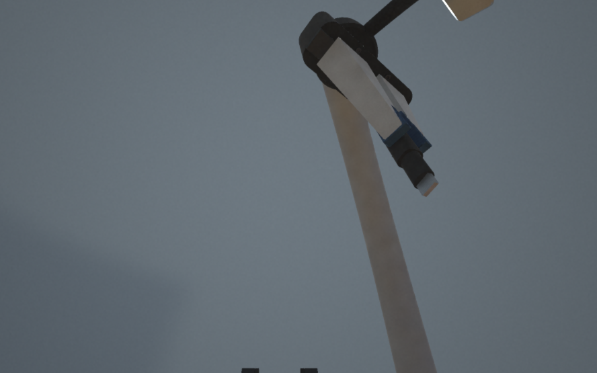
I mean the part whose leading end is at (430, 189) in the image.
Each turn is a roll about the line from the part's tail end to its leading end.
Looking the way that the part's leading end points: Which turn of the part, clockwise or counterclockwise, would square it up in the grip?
counterclockwise

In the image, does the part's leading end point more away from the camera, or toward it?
toward

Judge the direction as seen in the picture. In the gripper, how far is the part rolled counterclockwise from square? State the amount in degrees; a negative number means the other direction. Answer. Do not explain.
15.2

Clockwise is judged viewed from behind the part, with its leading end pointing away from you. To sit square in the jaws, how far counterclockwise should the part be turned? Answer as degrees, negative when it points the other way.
15.2
